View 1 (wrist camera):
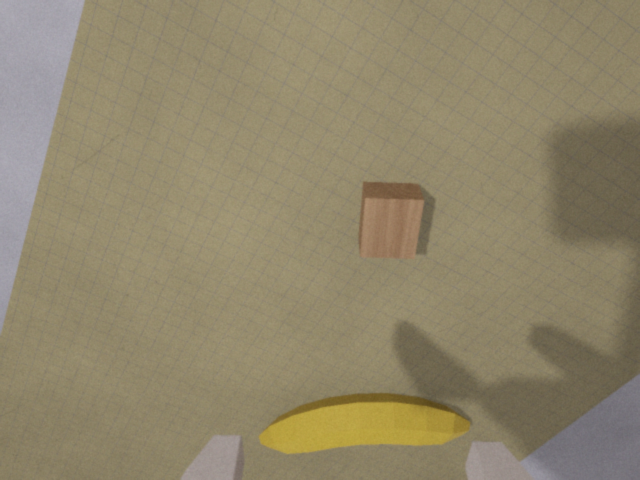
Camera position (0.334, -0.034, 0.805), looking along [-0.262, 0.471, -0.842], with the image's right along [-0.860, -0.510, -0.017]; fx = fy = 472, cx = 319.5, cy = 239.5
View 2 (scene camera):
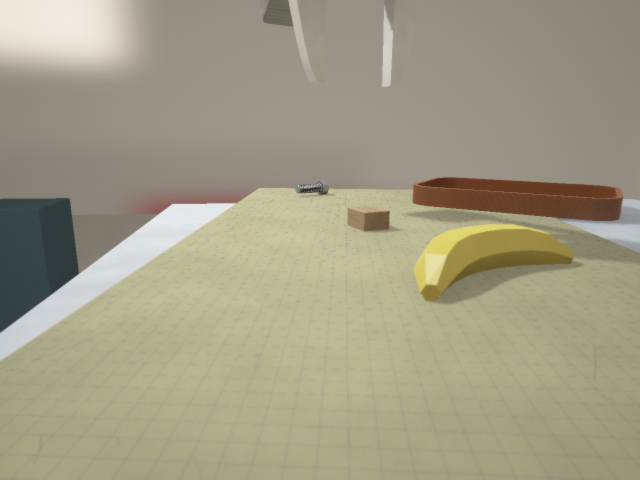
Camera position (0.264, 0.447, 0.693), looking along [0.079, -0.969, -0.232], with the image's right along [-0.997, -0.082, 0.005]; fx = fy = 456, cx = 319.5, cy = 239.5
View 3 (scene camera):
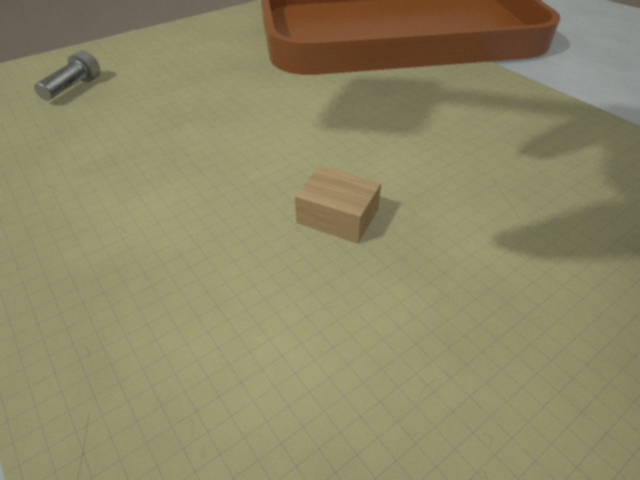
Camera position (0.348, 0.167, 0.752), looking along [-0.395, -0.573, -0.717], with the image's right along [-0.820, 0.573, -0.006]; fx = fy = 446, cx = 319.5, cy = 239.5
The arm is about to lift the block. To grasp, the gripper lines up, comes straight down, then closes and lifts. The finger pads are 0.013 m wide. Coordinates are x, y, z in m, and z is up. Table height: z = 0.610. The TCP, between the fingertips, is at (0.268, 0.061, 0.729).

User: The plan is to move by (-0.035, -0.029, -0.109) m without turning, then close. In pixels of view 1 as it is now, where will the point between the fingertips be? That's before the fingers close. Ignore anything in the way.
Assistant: (445, 221)

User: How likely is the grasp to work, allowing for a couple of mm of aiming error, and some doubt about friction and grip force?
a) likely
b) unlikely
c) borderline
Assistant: b

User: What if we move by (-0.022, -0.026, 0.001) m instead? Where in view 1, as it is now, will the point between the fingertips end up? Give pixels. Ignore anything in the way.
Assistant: (486, 429)
